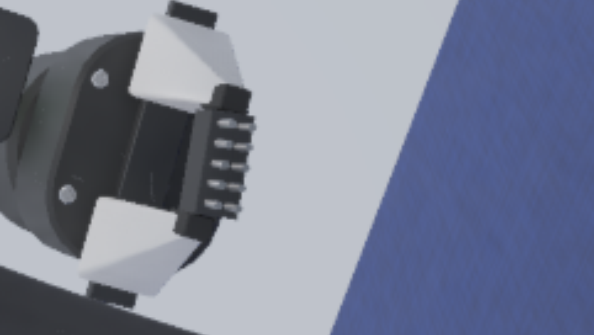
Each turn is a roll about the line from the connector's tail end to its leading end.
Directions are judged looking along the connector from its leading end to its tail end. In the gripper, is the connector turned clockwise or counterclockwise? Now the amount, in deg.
counterclockwise, 7°
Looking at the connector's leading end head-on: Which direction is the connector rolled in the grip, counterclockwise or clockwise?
counterclockwise
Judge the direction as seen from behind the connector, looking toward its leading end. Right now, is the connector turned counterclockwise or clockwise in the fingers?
clockwise
